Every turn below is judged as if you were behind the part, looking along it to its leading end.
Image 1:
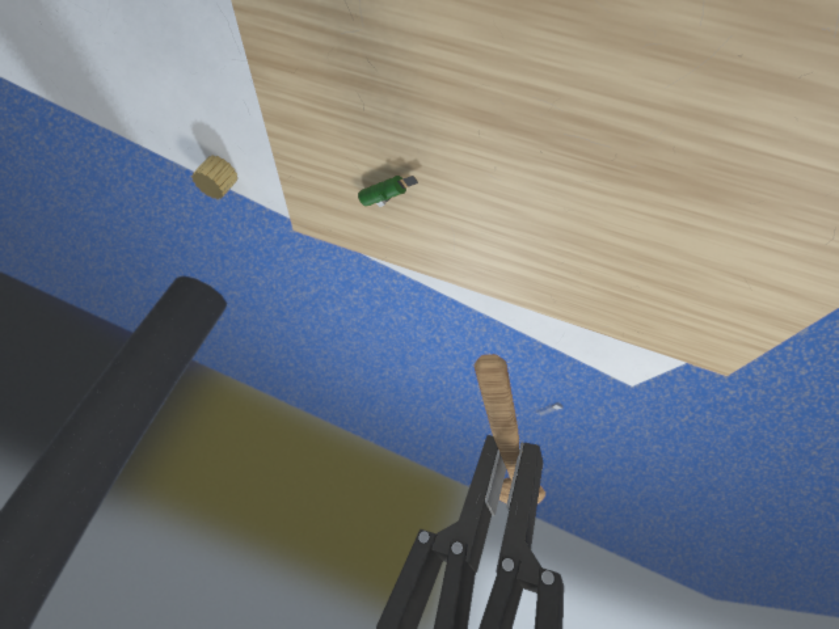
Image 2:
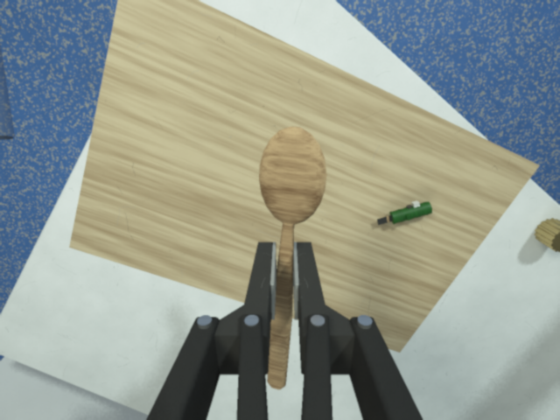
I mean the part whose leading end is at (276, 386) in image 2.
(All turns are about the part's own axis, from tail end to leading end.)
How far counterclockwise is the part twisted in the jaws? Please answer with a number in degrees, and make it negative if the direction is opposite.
-14

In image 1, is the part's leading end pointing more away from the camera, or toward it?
toward

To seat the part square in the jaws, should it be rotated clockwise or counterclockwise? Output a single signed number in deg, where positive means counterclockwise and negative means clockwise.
14
